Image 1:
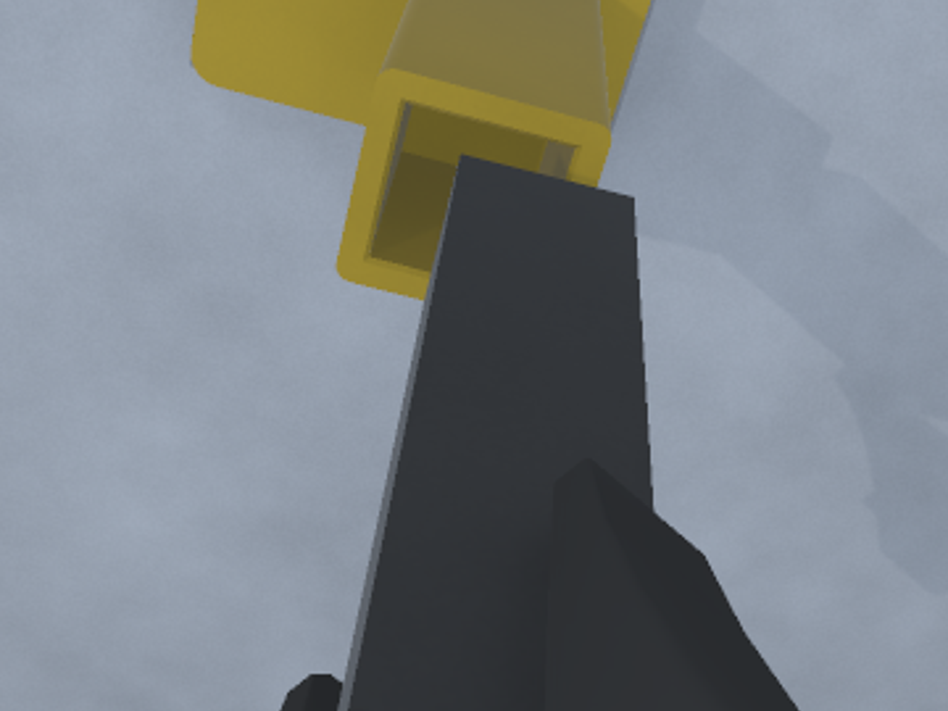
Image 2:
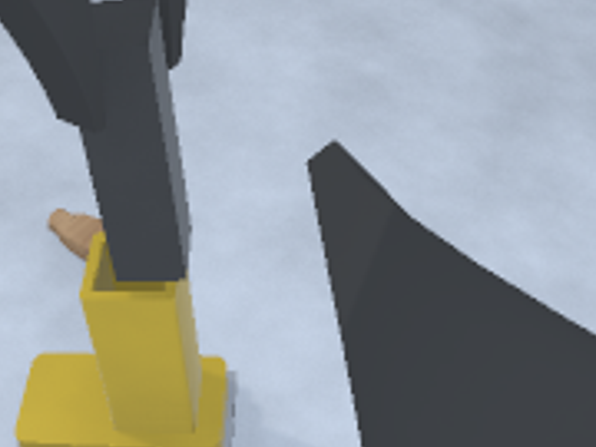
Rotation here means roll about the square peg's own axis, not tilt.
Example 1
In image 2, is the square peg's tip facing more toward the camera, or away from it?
away
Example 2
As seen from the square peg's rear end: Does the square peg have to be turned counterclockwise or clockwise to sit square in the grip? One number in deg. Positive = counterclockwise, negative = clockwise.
-30.5
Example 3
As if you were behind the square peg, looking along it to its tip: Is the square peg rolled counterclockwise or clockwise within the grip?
counterclockwise
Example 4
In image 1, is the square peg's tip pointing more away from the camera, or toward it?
away
